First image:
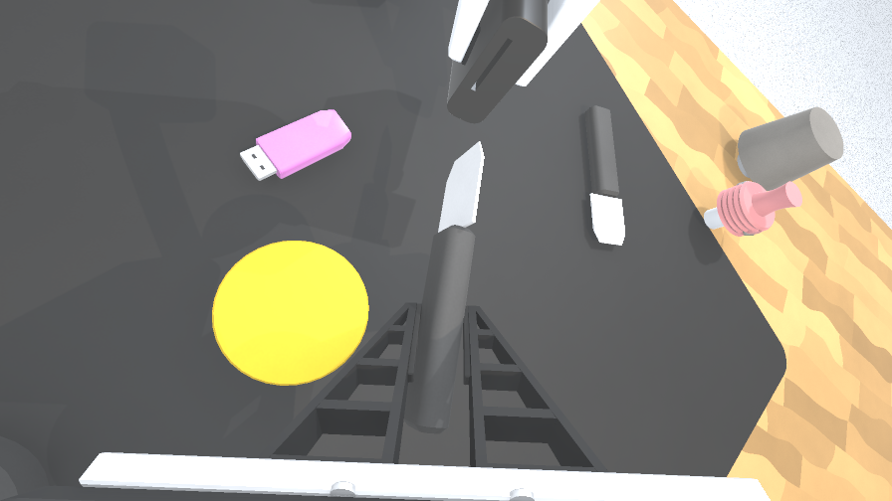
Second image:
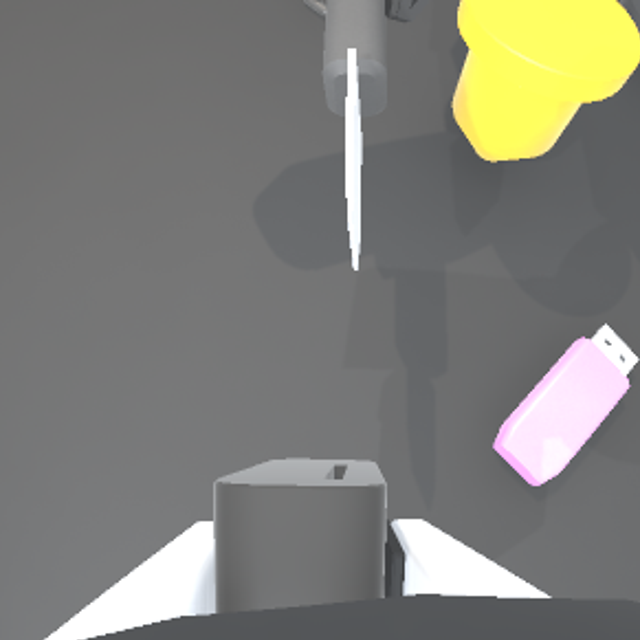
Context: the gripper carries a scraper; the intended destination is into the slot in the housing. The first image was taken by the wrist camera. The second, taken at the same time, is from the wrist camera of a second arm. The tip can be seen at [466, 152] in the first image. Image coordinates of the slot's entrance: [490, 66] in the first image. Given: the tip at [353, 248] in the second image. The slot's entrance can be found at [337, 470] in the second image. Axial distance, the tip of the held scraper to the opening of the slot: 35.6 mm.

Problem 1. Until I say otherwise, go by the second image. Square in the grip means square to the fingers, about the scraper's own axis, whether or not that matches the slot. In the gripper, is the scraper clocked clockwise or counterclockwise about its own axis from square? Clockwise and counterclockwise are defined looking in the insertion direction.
clockwise

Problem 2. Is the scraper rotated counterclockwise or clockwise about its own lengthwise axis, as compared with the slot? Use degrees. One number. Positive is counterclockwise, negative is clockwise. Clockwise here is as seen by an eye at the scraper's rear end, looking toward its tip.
-2

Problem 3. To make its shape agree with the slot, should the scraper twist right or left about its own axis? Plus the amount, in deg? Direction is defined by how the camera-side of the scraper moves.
right, 2°

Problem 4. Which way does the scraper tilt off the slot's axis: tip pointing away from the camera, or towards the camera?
towards

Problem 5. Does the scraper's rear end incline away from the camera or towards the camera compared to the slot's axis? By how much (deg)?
away, 8°

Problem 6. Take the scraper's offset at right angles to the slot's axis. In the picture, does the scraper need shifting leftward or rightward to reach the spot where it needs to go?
It needs shifting leftward.

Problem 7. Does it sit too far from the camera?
Yes.
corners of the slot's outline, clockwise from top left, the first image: [507, 38], [512, 40], [475, 91], [470, 88]
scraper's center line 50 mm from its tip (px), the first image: [447, 276]
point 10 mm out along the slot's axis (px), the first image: [488, 84]
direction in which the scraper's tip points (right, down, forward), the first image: [0.15, -0.95, 0.28]
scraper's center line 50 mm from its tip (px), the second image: [356, 37]
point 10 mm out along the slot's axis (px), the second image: [339, 399]
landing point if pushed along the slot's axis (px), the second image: [348, 466]
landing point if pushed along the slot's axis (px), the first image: [473, 84]
